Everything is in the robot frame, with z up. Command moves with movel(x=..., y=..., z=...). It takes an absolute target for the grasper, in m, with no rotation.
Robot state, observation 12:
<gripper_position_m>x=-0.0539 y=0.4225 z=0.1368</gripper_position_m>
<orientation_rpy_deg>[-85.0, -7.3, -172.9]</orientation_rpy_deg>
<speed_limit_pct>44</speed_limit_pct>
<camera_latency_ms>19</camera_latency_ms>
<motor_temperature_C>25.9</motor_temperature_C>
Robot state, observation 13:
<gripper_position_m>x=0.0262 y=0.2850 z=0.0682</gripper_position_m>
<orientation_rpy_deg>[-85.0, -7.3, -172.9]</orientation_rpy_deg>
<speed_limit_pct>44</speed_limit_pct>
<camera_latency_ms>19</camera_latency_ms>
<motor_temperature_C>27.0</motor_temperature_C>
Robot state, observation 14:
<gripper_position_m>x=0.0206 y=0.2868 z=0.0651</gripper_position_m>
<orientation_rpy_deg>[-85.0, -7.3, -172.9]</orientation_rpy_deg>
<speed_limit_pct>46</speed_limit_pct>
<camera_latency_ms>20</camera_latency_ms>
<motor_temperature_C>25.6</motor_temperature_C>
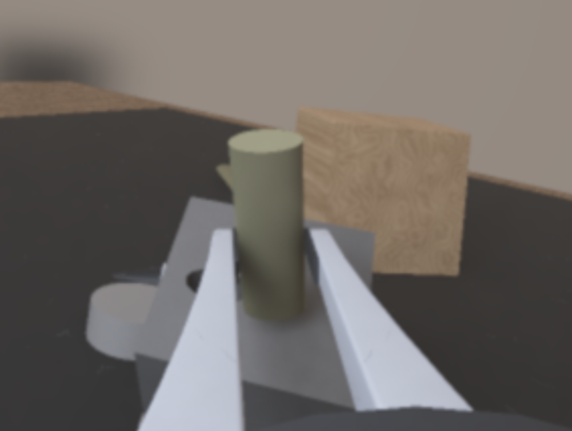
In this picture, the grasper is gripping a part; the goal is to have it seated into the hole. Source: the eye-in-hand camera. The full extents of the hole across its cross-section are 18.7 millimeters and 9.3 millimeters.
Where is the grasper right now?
x=0.0206 y=0.2868 z=0.0651
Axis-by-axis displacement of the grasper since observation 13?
x=-0.0056 y=0.0018 z=-0.0031
